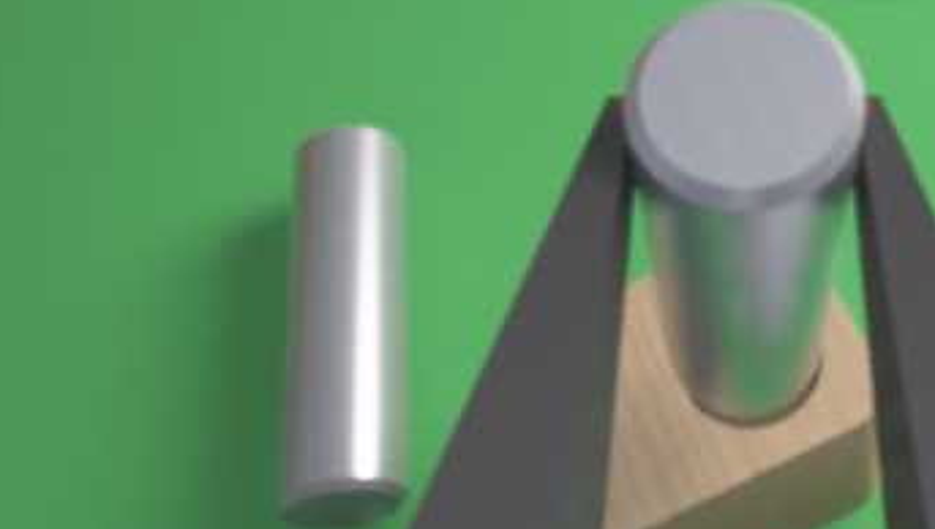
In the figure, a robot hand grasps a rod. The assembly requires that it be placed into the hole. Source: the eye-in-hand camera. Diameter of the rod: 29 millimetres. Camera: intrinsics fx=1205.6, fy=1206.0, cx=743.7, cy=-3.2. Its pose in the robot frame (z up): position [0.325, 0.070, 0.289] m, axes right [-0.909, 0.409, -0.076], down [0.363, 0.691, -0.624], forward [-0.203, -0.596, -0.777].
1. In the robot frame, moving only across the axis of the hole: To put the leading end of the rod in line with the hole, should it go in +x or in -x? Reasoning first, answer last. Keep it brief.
Move right ≈ 0.6 mm, along [-0.97, 0.25, 0.00]
Move away from the camera ≈ 4.9 mm, along [-0.25, -0.97, 0.00]
x: 0.6 × -0.97 + 4.9 × -0.25 = -1.8 mm
So: -x

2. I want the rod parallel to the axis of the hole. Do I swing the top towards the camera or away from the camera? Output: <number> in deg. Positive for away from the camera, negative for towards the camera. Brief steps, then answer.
Tip at (744, 339)
50 mm back along its center line: (744, 237)
If it were straight, that would be at (719, 207)
The difference has a component of 33.0 px towards the camera
At about 5.88 px/mm, that's 33.0 / 5.88 = 5.6 mm
Its top leans asin(5.6 / 50) = 6° that way, so its tip points away from the camera
So: 6

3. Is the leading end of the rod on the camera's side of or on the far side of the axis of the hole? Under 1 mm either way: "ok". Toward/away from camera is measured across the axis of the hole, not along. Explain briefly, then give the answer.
Tip at (744, 339), hole at (750, 356)
Gap along the axis ≈ 20.0 mm
Pushed straight in, it lands at (751, 380)
Its miss has a component of 23.7 px towards the camera
Scale that way ≈ 4.86 px/mm
Offset = 23.7 / 4.86 = 4.9 mm
So: camera's side

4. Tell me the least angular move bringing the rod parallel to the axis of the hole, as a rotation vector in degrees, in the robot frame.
[7, 2, 0]

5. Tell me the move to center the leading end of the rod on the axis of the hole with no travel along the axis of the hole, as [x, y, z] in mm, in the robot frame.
[-1.8, -4.6, 0.0]

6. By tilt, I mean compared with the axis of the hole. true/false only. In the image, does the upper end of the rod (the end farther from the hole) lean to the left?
false

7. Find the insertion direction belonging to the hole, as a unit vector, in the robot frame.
[0.00, 0.00, -1.00]
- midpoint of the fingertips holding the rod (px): (744, 123)
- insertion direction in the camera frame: [0.08, 0.62, 0.78]
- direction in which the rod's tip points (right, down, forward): [0.00, 0.54, 0.84]
